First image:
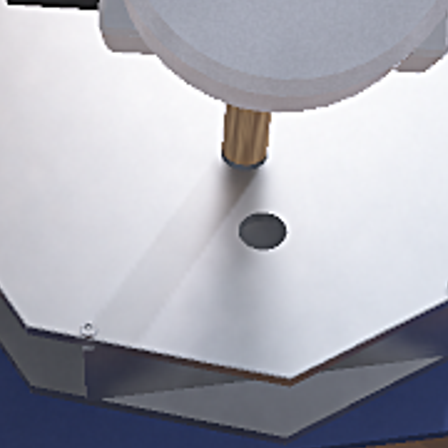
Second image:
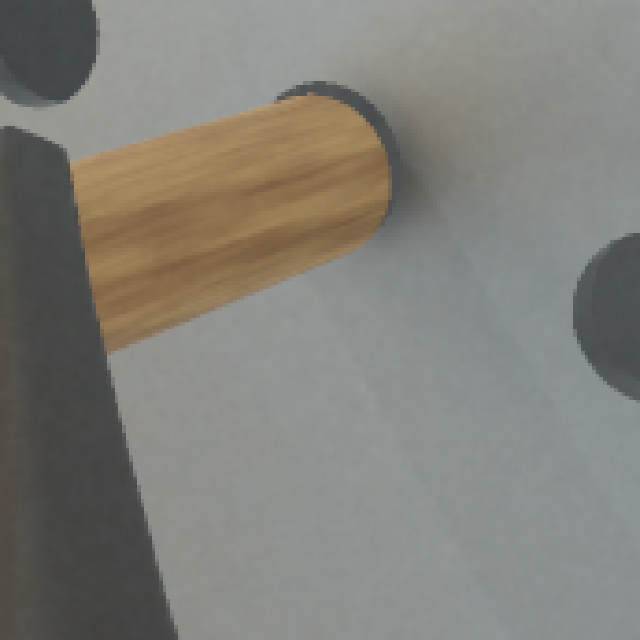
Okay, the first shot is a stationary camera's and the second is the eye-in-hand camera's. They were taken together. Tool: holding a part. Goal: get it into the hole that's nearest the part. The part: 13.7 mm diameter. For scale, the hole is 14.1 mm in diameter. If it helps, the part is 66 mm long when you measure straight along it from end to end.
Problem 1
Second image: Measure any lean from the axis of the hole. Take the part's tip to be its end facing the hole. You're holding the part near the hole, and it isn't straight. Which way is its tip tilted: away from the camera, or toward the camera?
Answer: away
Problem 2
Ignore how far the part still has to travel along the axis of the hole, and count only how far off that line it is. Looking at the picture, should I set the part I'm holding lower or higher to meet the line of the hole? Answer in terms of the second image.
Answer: higher
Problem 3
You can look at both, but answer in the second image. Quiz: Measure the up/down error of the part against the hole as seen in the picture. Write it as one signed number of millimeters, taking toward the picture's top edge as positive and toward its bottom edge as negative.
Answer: -1 mm
